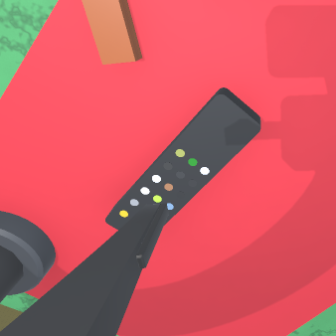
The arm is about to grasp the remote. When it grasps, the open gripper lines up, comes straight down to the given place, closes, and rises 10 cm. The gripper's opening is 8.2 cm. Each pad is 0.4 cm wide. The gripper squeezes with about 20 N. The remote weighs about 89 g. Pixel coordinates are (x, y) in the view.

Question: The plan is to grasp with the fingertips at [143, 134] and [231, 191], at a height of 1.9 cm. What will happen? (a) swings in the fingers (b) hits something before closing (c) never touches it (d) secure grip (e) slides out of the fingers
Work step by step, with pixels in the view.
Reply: Way in: clear.
Between the pads: nothing. They close 0.2 cm short of it.
Answer: c
